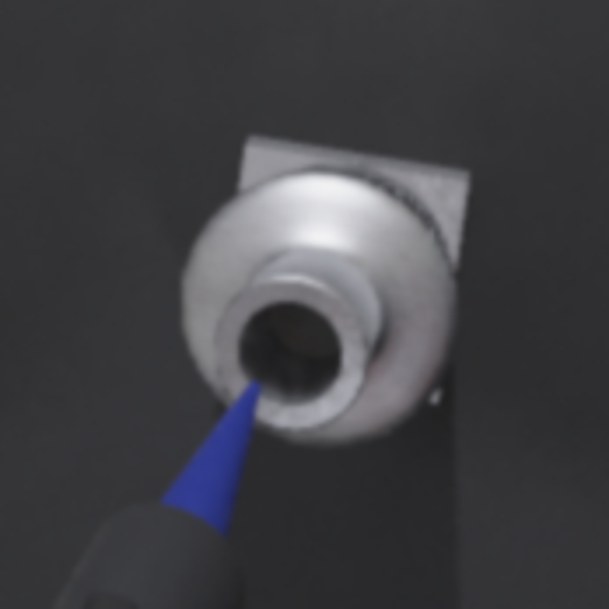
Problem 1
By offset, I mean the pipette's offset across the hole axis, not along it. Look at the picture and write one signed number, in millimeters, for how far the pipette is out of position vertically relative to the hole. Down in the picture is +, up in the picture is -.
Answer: +3.8 mm
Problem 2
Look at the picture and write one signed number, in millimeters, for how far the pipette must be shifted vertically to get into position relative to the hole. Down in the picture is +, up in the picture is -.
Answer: -3.8 mm
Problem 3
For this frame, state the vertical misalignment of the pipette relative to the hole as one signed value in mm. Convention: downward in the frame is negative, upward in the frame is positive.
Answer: -3.8 mm
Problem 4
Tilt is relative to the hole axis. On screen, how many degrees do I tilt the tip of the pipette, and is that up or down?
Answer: 13.7°, down
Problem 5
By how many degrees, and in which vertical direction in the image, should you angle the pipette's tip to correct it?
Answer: 13.7° down
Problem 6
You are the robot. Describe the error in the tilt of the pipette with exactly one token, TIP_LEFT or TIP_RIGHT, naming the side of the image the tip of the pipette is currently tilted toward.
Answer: TIP_RIGHT
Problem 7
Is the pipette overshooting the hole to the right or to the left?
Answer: left
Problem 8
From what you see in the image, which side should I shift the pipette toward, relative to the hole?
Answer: The right
